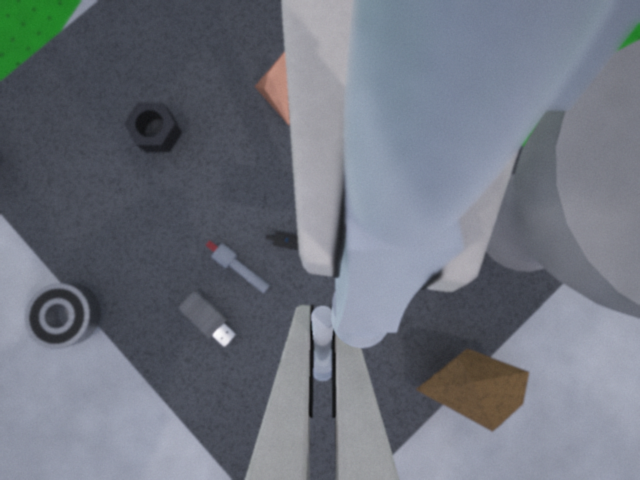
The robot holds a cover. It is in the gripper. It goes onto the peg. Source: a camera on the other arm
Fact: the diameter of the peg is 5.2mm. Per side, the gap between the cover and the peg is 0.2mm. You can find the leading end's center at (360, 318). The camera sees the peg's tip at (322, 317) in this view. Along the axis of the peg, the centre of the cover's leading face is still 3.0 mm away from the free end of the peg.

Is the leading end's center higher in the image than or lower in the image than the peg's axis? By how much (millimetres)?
lower, 1 mm
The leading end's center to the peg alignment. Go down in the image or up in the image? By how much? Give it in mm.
up, 1 mm
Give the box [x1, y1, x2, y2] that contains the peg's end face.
[311, 306, 334, 328]
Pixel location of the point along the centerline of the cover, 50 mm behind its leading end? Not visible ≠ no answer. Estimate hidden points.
(401, 199)
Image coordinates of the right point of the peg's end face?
(334, 317)
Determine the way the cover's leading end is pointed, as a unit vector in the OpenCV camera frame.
[0.02, 0.43, 0.90]
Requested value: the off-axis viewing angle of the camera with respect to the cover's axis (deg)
14.9°
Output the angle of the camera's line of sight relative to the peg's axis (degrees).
14.5°
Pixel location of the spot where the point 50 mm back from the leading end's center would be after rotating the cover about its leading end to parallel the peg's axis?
(403, 196)
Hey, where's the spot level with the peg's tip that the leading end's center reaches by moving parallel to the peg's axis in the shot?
(358, 322)
